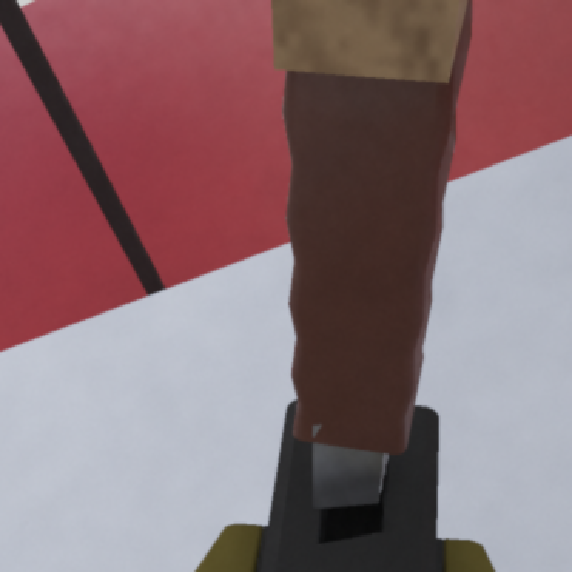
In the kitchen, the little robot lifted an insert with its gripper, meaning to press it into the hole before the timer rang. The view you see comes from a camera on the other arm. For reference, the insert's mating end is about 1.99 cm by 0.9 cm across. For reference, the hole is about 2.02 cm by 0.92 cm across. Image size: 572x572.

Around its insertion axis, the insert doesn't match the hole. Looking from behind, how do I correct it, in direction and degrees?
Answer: Counter-clockwise by 6.1°
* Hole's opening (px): [354, 490]
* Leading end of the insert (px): [356, 465]
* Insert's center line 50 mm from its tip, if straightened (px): [376, 140]
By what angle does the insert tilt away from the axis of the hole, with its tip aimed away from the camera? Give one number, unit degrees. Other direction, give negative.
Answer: -3.5
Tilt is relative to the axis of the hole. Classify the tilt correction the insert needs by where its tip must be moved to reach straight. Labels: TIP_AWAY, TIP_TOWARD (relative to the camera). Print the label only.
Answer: TIP_AWAY
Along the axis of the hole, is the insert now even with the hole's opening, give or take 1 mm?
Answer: No
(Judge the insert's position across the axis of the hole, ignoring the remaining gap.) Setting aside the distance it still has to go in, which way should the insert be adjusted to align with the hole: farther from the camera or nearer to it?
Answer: Nearer
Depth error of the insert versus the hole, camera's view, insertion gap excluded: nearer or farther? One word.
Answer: farther
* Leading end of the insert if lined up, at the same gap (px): [355, 475]
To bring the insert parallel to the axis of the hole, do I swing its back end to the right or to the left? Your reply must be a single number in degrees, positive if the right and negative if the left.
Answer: -0.1
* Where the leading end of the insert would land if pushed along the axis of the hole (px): [355, 480]
